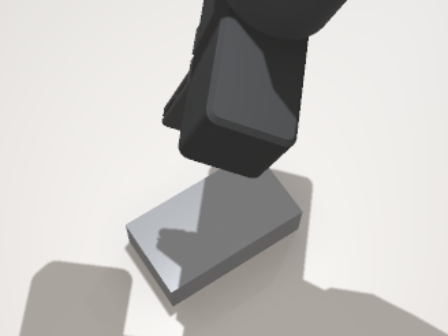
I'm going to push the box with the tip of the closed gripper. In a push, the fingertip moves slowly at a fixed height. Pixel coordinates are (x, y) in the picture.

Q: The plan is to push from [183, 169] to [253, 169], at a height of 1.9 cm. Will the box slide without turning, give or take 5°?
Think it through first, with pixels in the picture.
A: In the picture, it goes mostly right.
The center of mass is at [214, 227].
The push's line passes above the center of mass.
Pushing right, above the center of mass, turns it clockwise.
Answer: No
